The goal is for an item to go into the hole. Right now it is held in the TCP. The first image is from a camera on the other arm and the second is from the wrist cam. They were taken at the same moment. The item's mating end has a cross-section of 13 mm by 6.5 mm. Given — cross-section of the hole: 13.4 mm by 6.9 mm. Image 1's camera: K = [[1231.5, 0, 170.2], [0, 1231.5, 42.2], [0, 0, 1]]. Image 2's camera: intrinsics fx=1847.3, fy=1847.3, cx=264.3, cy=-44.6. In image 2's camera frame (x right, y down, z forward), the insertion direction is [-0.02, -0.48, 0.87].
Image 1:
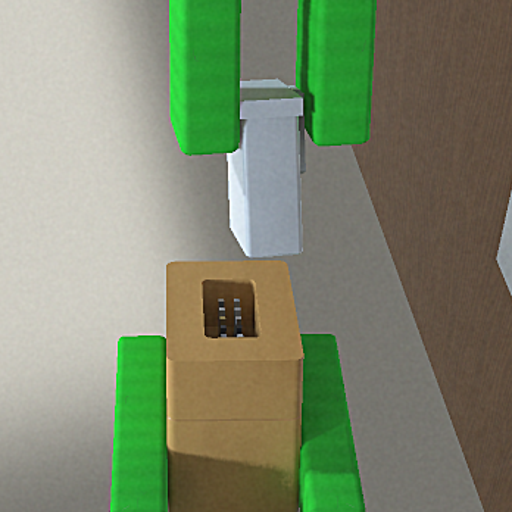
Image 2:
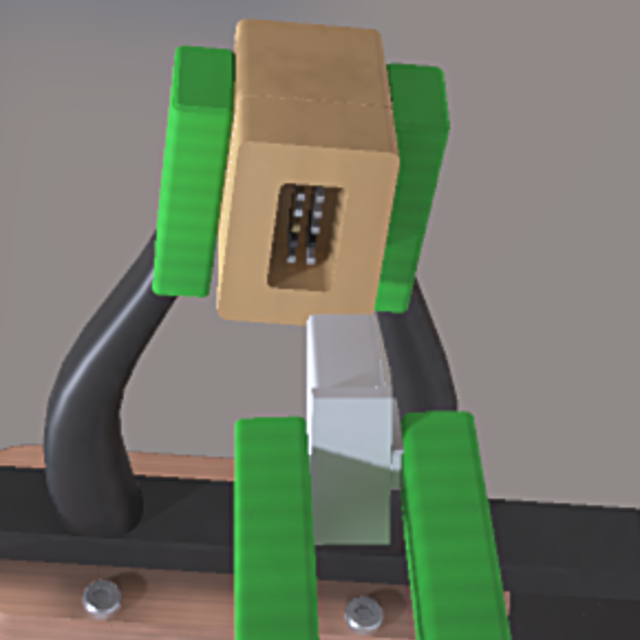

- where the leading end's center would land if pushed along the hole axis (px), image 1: [263, 335]
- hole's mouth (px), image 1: [230, 307]
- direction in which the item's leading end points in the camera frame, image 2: [-0.01, -0.26, 0.96]
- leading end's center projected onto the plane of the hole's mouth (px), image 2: [334, 289]
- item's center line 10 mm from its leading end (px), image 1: [262, 157]
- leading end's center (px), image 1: [265, 241]
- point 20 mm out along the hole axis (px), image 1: [231, 163]
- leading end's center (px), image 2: [340, 373]
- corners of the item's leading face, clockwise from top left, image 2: [308, 313], [375, 312], [373, 433], [307, 433]
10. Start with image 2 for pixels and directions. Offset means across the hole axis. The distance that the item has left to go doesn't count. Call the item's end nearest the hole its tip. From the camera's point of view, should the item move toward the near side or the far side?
Toward the near side.
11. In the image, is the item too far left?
No
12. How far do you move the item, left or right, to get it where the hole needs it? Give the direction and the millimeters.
2.5 mm left
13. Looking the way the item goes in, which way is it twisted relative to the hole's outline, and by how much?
Counterclockwise, 6°
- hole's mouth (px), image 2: [306, 238]
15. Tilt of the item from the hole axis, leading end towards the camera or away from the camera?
away
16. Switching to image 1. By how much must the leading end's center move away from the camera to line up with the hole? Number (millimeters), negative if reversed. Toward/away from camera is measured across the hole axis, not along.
6.0
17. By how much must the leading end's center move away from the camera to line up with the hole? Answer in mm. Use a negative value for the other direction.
6.0
